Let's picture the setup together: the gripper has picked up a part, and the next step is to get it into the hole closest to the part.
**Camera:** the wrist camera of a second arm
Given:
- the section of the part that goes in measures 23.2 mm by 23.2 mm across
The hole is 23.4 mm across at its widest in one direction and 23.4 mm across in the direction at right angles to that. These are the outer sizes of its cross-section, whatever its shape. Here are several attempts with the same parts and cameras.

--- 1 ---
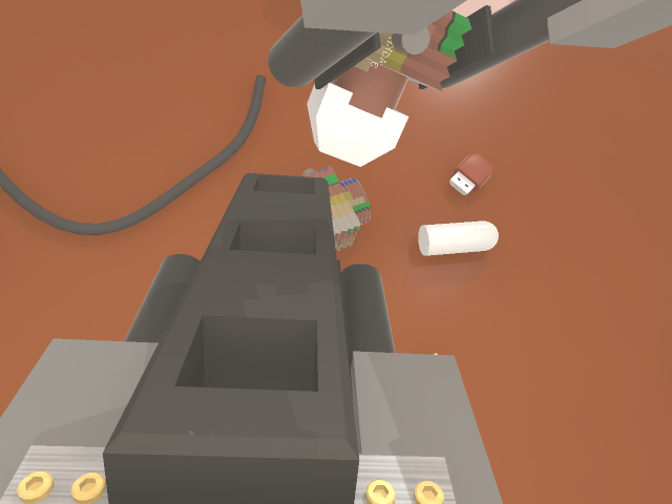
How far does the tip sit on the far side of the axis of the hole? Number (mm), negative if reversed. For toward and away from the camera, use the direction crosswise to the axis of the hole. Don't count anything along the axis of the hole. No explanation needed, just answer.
8.4

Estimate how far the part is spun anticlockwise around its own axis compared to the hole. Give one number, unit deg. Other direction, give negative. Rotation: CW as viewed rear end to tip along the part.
7
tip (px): (336, 153)
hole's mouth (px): (275, 236)

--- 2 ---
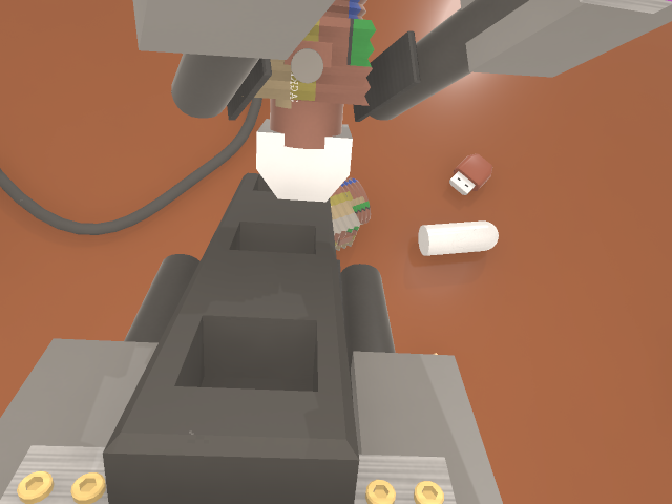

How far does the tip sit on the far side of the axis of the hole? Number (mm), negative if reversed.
-3.7

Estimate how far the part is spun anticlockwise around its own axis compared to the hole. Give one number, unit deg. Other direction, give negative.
-1
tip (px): (302, 193)
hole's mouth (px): (275, 236)

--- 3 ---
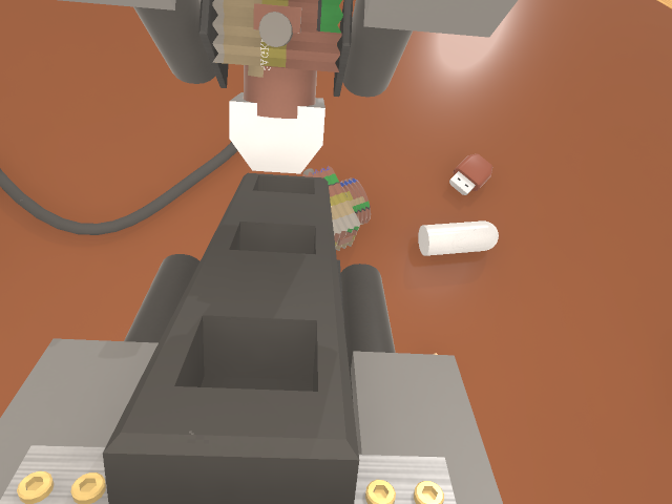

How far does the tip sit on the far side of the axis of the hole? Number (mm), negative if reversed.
0.0

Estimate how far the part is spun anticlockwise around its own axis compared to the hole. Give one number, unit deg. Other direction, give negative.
0
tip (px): (277, 166)
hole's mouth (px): (275, 236)

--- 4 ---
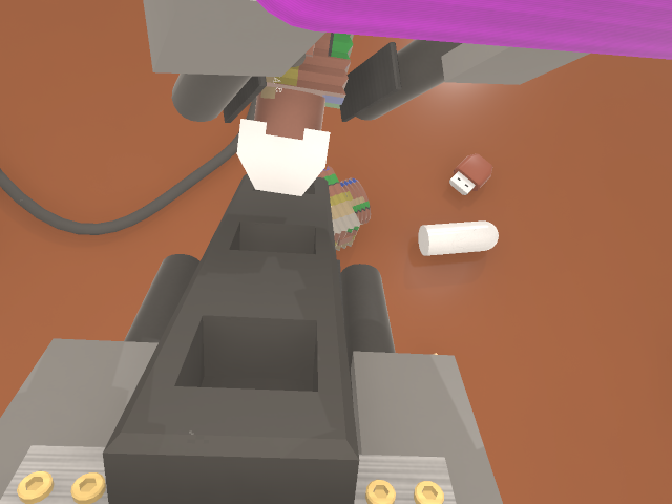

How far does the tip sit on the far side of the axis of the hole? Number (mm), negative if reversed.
2.2

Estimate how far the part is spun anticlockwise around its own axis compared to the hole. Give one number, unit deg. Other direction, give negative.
-2
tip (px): (280, 191)
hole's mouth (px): (275, 236)

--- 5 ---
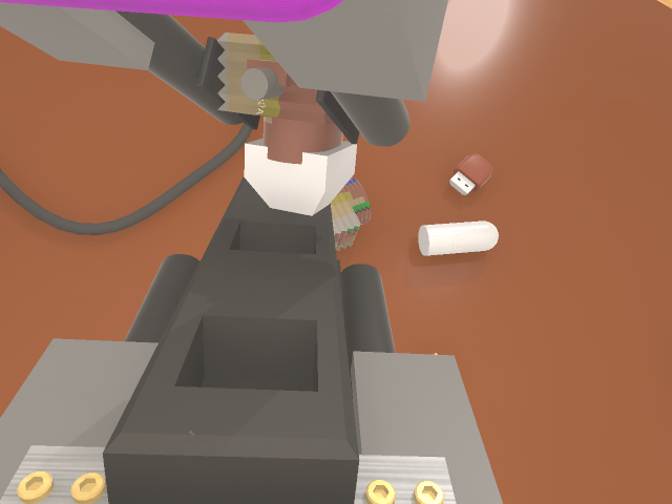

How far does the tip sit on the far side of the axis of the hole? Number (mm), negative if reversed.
0.0

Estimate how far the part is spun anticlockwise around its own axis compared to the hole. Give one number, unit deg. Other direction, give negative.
-23
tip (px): (300, 206)
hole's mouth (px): (275, 236)

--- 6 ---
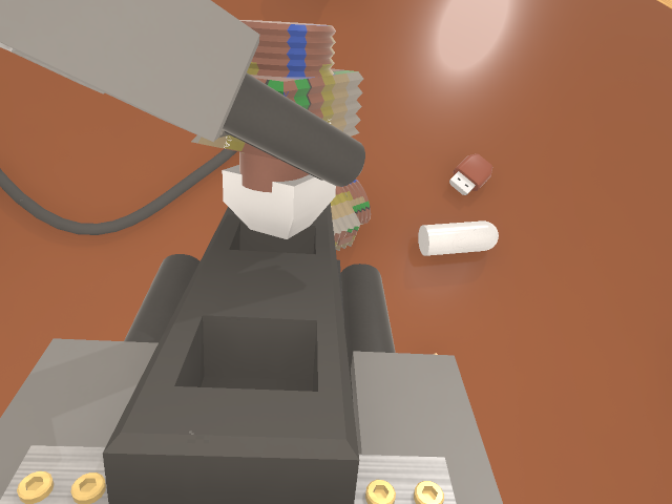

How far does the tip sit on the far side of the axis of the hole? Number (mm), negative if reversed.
3.4

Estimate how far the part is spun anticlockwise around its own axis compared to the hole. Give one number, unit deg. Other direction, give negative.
-31
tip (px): (280, 227)
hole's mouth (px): (275, 236)

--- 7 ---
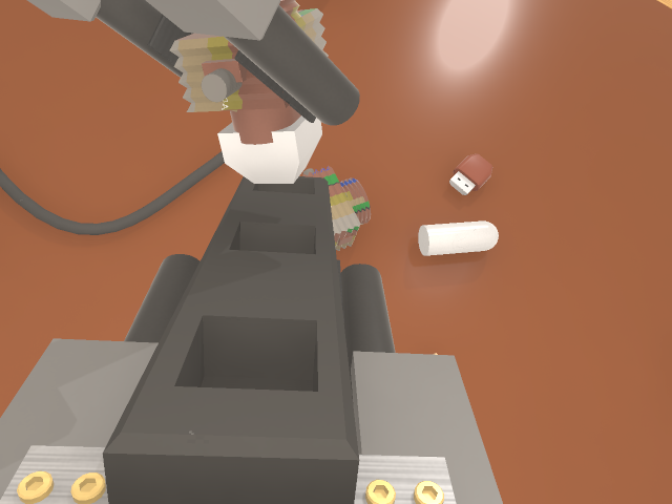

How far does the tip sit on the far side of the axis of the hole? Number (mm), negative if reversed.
17.3

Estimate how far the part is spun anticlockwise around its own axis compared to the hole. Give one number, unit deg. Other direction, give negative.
-18
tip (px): (280, 175)
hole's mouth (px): (275, 236)

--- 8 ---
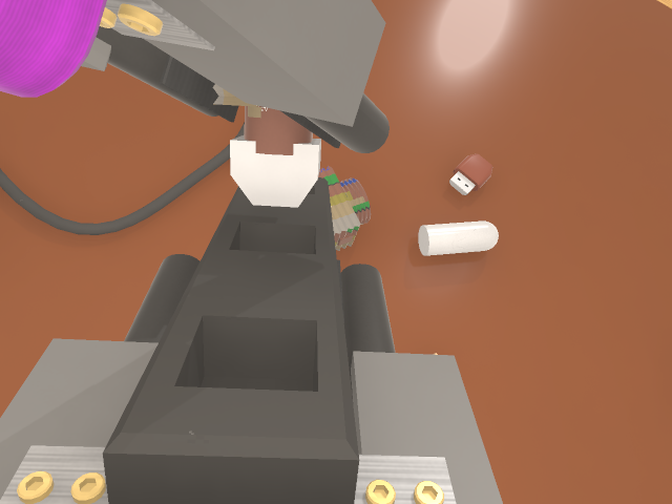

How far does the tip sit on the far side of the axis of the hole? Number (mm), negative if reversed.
4.0

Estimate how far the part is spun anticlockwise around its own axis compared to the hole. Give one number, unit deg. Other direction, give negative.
-3
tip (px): (277, 202)
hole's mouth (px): (275, 236)
